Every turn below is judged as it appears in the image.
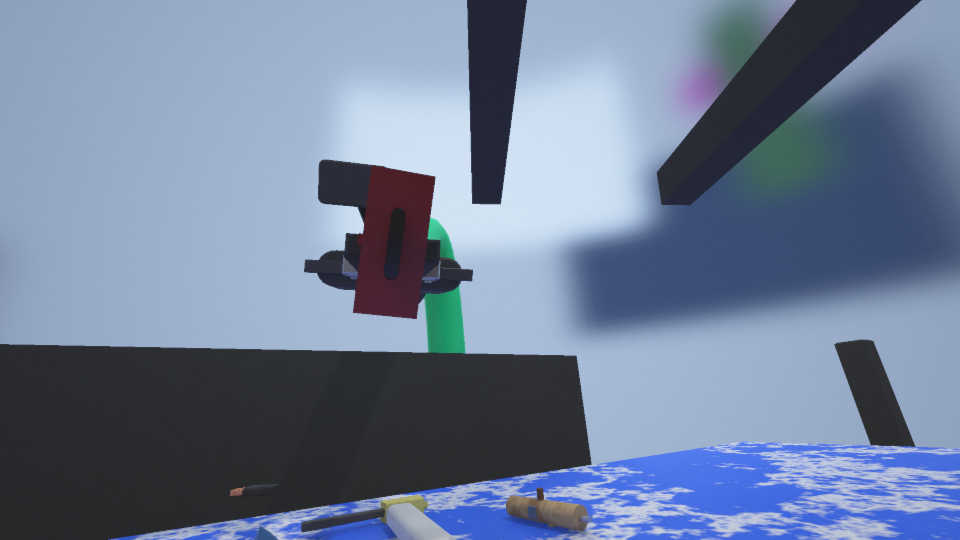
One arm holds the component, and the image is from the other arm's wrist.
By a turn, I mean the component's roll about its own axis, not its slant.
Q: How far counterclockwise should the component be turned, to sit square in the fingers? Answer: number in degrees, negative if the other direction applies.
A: 4
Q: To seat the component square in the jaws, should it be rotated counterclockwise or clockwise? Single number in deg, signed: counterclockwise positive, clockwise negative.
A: 4
